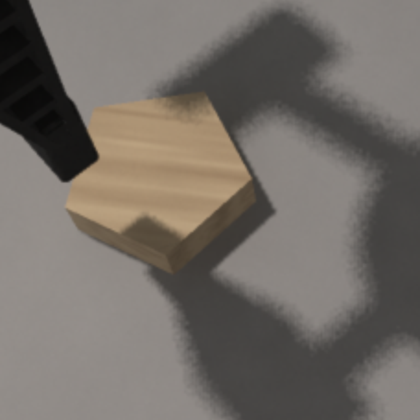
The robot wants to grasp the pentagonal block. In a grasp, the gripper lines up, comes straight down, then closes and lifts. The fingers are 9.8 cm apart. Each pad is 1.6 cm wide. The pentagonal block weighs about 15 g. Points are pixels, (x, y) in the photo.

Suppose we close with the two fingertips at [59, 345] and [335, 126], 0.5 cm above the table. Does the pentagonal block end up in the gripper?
Yes
